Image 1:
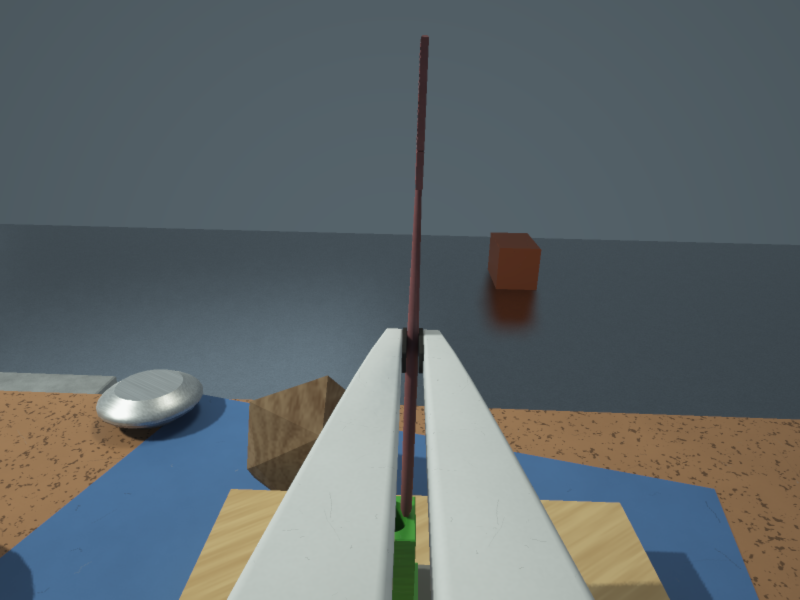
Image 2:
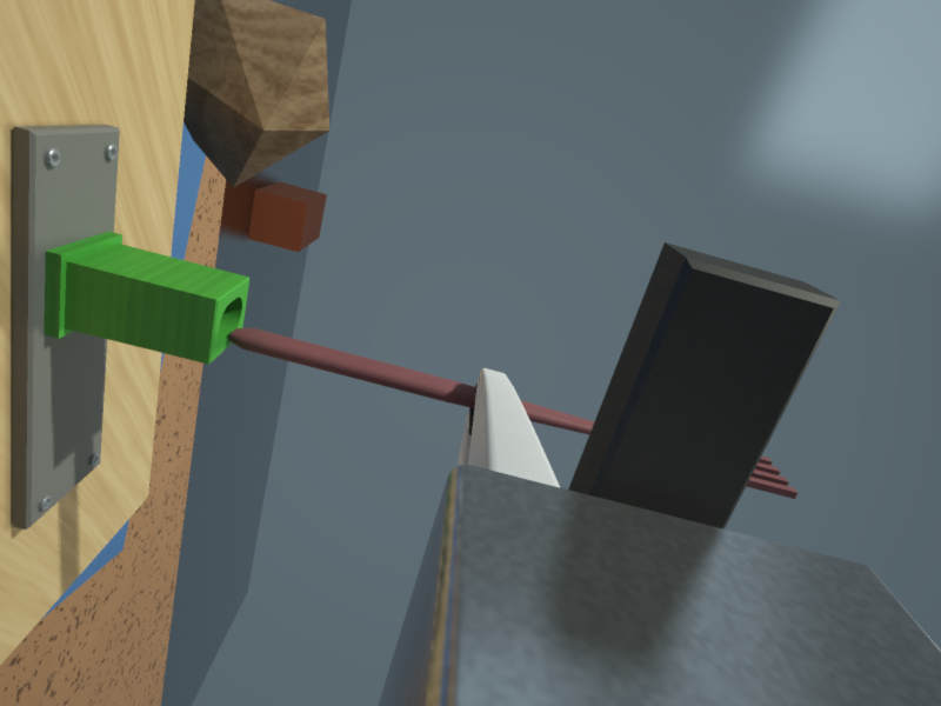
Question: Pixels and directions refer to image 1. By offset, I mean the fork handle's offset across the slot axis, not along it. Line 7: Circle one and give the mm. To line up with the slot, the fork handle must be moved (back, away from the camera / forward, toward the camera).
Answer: Forward, toward the camera, 1.8 mm
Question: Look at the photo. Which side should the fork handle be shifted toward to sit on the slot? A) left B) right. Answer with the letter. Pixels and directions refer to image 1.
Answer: A
